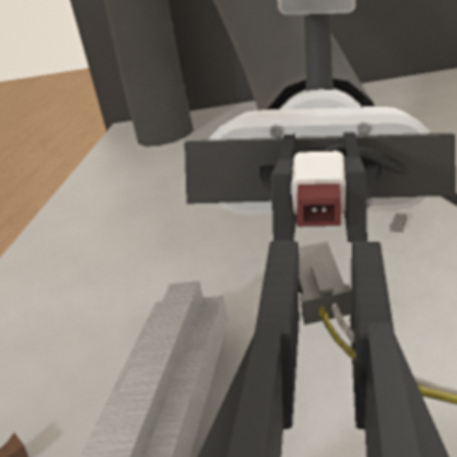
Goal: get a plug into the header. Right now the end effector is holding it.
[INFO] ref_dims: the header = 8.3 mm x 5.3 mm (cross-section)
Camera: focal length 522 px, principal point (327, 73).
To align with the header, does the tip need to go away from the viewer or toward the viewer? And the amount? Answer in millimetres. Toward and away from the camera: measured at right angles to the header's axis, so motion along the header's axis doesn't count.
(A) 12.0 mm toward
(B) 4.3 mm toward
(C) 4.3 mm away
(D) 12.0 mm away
C
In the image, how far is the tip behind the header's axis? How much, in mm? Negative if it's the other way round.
-4.3
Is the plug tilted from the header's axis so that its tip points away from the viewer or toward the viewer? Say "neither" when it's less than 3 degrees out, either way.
neither
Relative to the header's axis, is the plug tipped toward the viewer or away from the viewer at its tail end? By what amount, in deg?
1 degree toward
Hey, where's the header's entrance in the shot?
(319, 213)
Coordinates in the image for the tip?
(310, 253)
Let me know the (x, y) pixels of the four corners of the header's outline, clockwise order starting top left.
(302, 204), (334, 203), (335, 221), (303, 222)
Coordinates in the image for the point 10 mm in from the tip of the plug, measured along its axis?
(320, 284)
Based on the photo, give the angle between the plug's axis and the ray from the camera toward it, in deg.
37
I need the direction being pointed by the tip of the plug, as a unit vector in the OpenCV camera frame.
[-0.23, -0.28, 0.93]
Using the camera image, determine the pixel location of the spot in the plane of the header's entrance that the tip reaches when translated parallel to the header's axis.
(311, 198)
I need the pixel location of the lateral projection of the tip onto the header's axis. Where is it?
(318, 270)
